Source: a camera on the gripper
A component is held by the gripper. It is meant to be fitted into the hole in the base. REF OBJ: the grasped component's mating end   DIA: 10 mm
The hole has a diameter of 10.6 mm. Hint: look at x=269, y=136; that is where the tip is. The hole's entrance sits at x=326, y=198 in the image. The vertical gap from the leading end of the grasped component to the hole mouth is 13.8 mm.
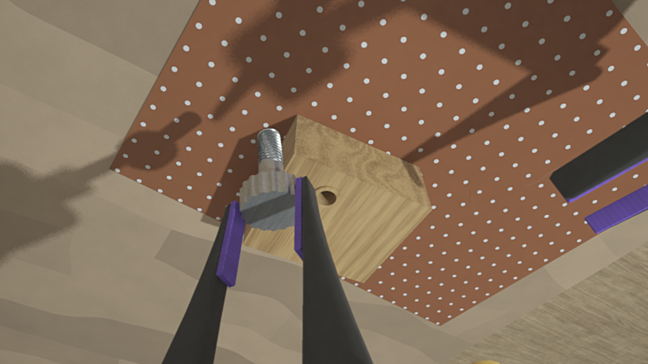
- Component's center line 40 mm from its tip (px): x=273, y=211
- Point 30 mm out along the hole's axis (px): x=327, y=241
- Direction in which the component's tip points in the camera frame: [-0.14, -0.75, 0.65]
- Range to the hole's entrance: 21.3 cm
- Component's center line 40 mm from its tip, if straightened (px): x=257, y=199
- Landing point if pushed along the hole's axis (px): x=272, y=119

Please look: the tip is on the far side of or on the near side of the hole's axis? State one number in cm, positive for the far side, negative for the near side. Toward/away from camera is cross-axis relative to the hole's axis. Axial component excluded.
-4.56

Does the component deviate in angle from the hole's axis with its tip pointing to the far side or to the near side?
Near side

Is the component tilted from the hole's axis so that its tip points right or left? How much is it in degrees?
Left, 8 deg
